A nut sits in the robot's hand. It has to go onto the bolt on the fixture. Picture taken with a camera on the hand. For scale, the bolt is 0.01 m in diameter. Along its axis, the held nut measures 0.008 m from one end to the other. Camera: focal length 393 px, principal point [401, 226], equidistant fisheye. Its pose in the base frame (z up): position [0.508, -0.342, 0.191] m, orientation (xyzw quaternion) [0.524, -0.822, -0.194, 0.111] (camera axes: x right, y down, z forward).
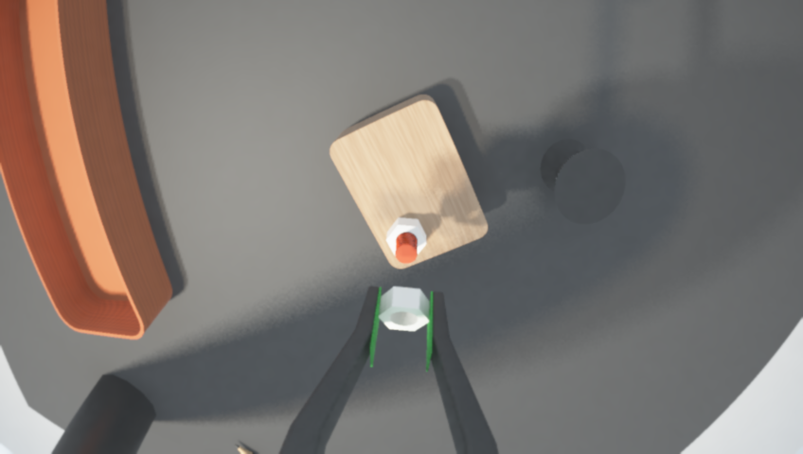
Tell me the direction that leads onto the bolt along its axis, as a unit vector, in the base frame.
[0.00, 0.00, -1.00]
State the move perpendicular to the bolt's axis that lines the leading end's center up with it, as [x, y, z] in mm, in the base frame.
[1.6, -0.9, 0.0]
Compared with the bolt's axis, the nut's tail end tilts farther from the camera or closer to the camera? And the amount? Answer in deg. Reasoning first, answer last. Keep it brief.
Leading end at [405, 299]
10 mm back along its center line: [403, 322]
If it were straight, that would be at [404, 316]
The difference has a component of 7.7 px farther from the camera
At about 2.18 px/mm, that's 7.7 / 2.18 = 3.5 mm
Its tail end leans asin(3.5 / 10) = 20° that way, so its leading end points closer to the camera
Final answer: 20 degrees farther
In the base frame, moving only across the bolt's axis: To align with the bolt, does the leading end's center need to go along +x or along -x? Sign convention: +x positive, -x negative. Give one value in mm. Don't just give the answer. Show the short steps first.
Move right ≈ 0.1 mm, along [-0.44, -0.90, 0.00]
Move farther from the camera ≈ -1.9 mm, along [-0.90, 0.44, 0.00]
x: 0.1 × -0.44 + -1.9 × -0.9 = 1.7 mm
Final answer: 1.7
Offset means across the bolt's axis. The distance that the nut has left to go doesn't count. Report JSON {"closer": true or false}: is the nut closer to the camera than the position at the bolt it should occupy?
{"closer": false}
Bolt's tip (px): [406, 254]
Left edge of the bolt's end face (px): [395, 254]
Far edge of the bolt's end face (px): [406, 263]
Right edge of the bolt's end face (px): [417, 254]
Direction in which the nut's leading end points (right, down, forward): [0.07, -0.72, 0.69]
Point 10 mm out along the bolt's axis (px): [406, 266]
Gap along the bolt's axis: 30.3 mm
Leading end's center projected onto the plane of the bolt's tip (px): [405, 258]
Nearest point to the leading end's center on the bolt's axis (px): [405, 295]
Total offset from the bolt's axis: 1.9 mm
